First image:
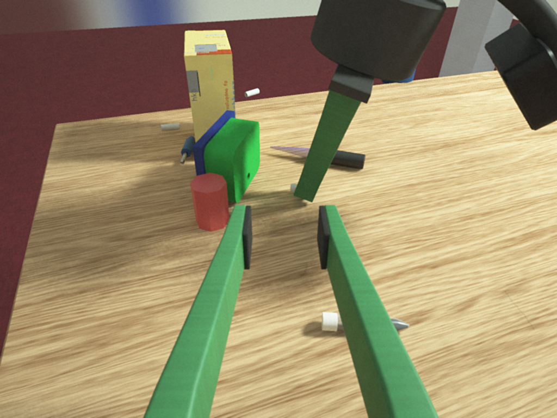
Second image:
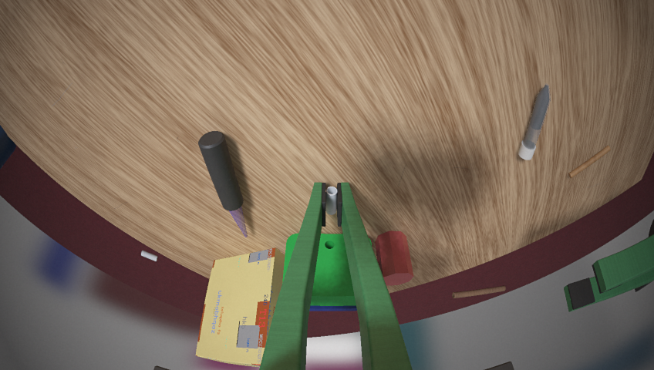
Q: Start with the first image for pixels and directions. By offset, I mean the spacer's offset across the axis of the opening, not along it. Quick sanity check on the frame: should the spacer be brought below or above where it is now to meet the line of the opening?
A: Above
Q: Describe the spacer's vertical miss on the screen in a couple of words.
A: Too far down
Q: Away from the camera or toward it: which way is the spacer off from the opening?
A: away
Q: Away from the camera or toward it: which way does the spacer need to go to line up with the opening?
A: toward
